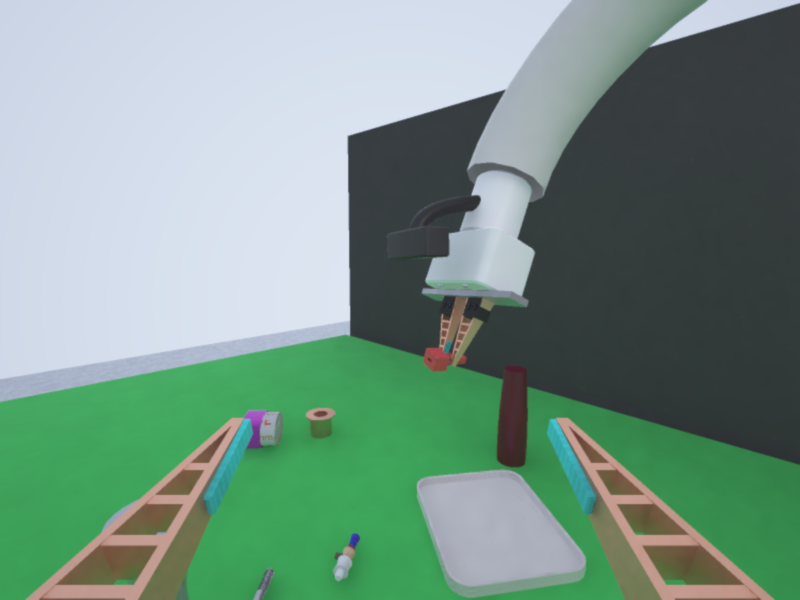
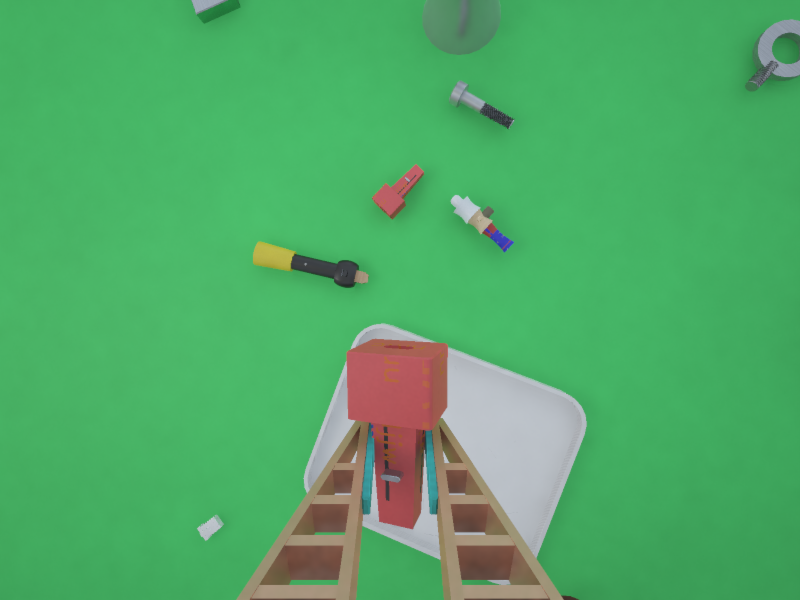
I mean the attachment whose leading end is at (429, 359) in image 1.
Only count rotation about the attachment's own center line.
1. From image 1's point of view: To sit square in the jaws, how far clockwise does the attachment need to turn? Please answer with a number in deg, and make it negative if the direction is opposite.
-19.8

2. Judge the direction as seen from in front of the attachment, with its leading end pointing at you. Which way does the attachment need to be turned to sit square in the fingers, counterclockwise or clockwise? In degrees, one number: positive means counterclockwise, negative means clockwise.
+19.8

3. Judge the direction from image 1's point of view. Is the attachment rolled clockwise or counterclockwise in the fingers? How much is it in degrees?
19.8° clockwise

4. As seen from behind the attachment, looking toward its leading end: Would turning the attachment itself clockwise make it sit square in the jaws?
Yes

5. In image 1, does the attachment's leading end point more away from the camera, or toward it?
Toward
